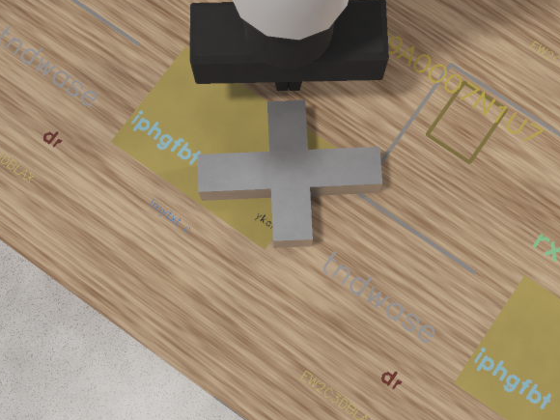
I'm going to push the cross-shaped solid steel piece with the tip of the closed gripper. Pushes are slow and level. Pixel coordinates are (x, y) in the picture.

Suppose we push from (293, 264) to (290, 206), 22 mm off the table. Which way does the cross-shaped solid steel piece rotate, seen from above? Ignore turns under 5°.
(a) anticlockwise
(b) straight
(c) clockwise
b
